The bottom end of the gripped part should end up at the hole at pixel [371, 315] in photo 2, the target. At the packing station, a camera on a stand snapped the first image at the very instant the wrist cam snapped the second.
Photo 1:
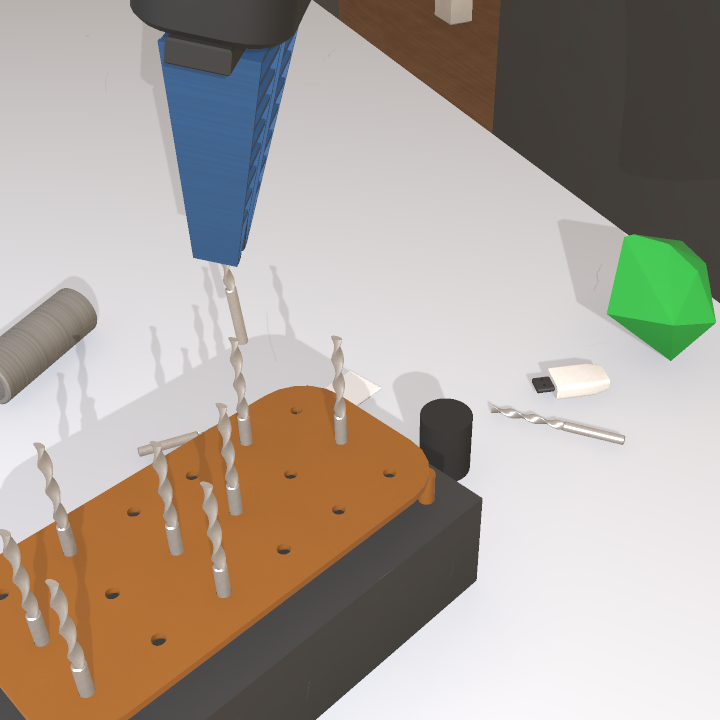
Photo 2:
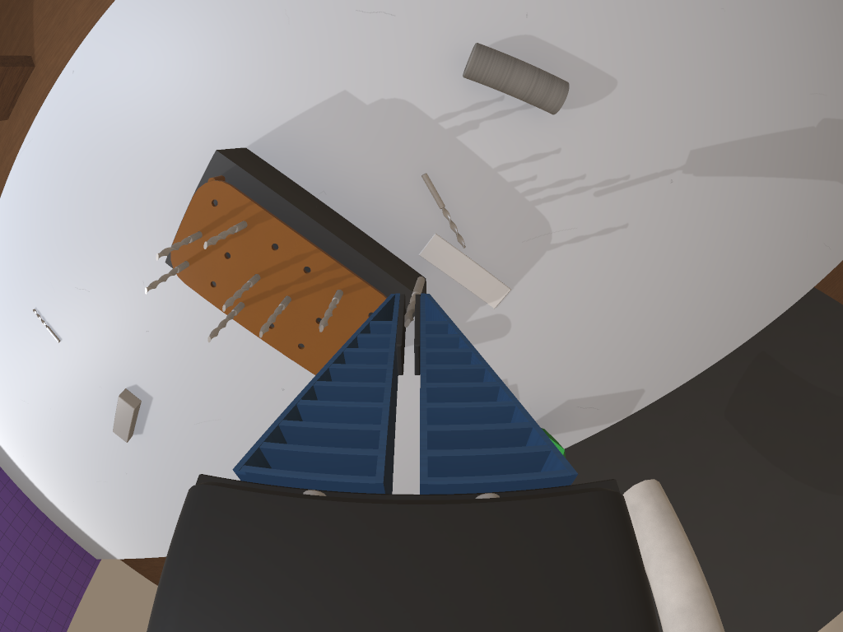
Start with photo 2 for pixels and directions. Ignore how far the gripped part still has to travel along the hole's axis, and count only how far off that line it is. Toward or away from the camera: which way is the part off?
Toward the camera

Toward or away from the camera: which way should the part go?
Away from the camera

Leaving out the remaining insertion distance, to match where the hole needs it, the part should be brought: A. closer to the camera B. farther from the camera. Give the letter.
B

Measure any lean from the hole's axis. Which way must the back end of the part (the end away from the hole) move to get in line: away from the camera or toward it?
Away from the camera

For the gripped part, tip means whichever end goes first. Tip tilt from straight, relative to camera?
2.5° away from the camera.

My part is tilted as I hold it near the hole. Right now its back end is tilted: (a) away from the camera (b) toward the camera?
b

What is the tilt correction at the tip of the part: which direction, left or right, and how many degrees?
Left, 5.8°

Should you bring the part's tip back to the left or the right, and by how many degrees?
The left, 5.8°

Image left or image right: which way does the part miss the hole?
Image right

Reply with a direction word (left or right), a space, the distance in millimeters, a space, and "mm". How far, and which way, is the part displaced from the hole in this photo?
right 21 mm

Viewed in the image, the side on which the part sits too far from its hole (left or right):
Right
